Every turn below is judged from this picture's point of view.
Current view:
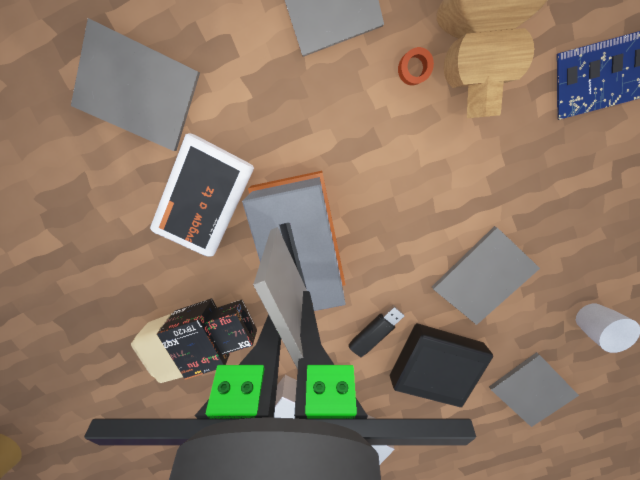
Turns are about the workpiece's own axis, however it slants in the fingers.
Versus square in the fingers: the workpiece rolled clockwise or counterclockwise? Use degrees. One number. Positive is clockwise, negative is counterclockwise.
-21
